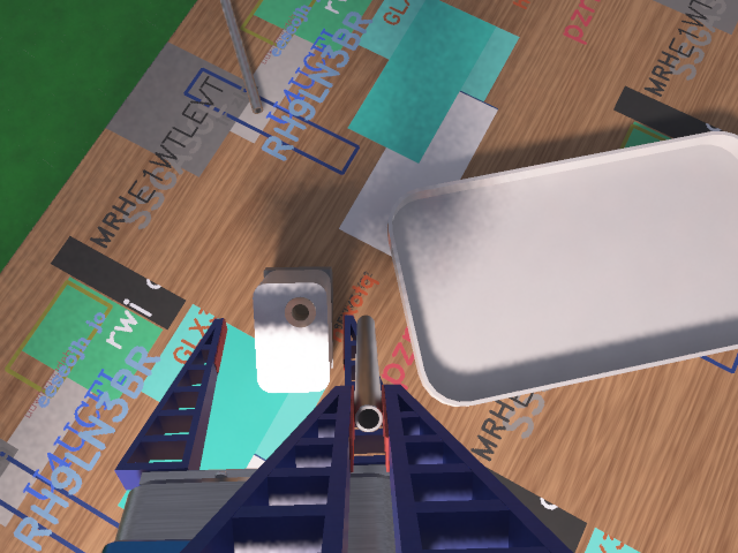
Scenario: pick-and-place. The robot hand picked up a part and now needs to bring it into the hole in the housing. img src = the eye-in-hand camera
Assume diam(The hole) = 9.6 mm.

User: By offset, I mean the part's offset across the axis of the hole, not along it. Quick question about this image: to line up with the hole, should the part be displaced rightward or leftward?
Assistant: It should be displaced leftward.
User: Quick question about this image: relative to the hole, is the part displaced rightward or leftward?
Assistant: It's displaced rightward.
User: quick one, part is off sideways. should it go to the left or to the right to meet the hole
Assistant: to the left
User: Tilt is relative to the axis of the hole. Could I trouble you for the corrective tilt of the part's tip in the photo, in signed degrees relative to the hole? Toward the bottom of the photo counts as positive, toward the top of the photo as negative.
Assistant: -2°
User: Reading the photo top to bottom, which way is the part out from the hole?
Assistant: Toward the top
